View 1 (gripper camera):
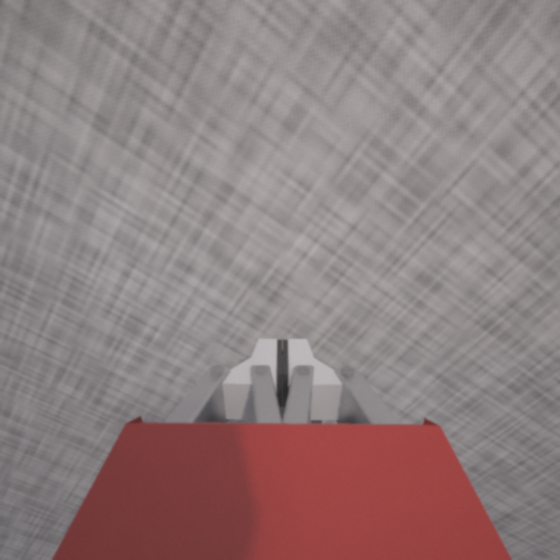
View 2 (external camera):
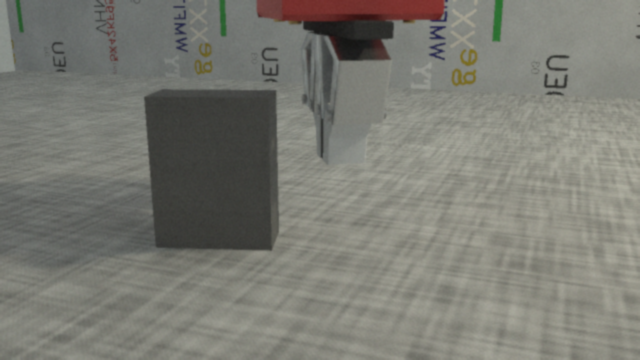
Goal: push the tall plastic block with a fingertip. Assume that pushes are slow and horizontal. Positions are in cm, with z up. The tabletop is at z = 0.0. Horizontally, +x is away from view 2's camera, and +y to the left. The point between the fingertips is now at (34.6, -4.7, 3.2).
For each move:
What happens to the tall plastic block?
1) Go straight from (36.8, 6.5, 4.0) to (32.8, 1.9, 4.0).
It slides, and turns counterclockwise by about 45° (seen from above).
